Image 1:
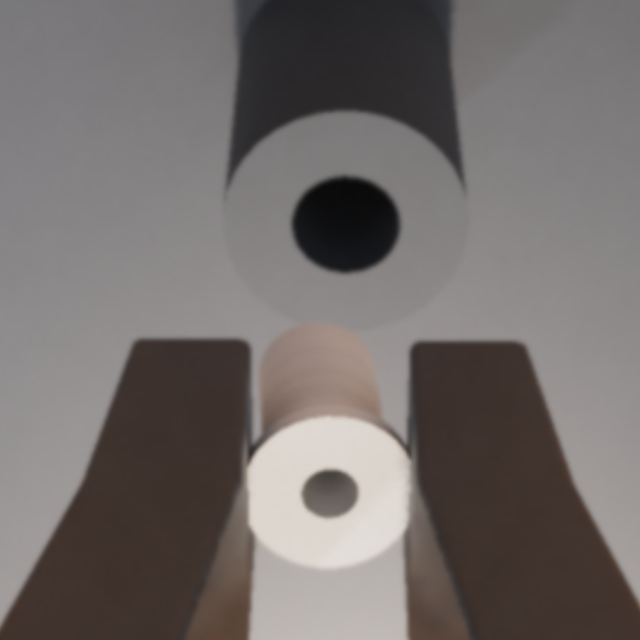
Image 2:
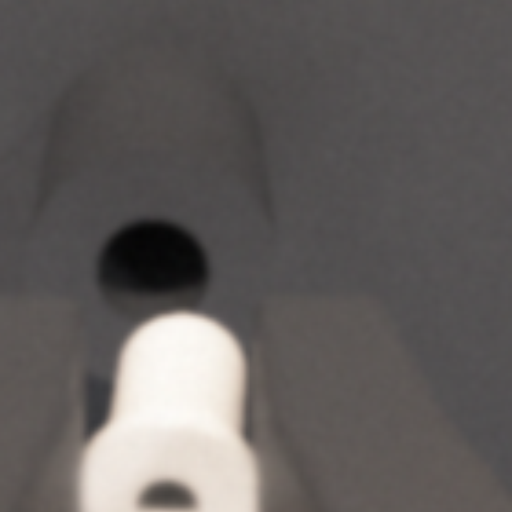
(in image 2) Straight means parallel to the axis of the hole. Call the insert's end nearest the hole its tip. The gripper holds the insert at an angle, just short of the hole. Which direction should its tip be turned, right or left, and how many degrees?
Left, 3 degrees
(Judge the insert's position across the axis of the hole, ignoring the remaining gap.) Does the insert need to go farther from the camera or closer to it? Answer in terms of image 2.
Farther from the camera, by 1.3 mm.
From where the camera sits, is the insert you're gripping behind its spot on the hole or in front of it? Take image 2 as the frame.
In front
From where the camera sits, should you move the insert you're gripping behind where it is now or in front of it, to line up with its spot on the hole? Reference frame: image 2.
Behind
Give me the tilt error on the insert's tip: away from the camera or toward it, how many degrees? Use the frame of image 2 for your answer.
Toward the camera, 4°
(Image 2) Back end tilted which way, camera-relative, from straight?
Away from the camera.
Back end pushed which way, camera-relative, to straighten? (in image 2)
Toward the camera.
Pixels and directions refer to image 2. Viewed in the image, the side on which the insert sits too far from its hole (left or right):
Right
